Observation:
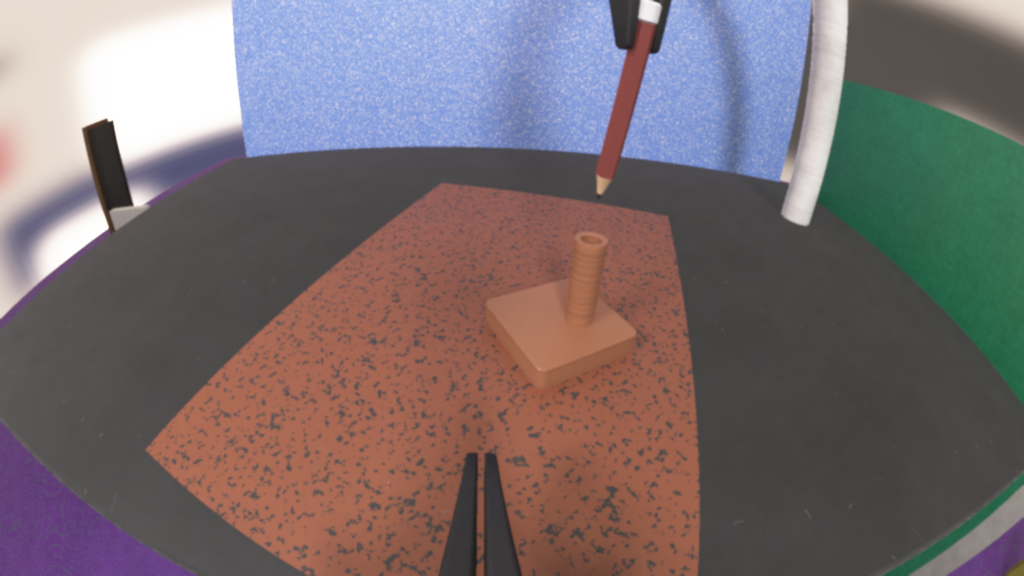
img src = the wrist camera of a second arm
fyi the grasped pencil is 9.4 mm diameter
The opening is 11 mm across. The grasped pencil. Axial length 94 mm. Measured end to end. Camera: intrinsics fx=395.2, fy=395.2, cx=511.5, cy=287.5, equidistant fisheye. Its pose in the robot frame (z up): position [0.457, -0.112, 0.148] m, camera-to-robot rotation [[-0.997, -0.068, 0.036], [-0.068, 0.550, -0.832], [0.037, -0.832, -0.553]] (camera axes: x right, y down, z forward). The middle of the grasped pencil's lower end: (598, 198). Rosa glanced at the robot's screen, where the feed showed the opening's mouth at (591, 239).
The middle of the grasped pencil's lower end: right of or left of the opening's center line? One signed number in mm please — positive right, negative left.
0

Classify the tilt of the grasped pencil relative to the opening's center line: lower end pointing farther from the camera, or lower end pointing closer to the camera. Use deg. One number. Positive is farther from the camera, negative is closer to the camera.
+7

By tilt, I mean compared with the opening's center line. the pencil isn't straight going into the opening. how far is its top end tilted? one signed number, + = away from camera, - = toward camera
-7°

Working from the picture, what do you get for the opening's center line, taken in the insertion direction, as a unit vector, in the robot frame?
[0.00, 0.00, -1.00]

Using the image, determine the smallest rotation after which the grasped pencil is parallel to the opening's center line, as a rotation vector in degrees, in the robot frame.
[8, 6, 0]

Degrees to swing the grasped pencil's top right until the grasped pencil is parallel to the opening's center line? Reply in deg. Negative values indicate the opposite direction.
-8

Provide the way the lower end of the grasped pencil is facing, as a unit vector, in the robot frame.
[0.11, -0.14, -0.98]
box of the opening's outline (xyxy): [580, 234, 602, 244]
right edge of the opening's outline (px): (602, 240)
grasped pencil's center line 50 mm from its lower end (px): (626, 99)
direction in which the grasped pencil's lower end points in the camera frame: [-0.14, 0.73, 0.66]
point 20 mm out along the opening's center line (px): (596, 201)

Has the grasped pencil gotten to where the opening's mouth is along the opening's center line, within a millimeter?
no
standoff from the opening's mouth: 22 mm
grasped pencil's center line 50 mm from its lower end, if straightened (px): (610, 93)
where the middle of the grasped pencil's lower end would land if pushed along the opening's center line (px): (592, 239)
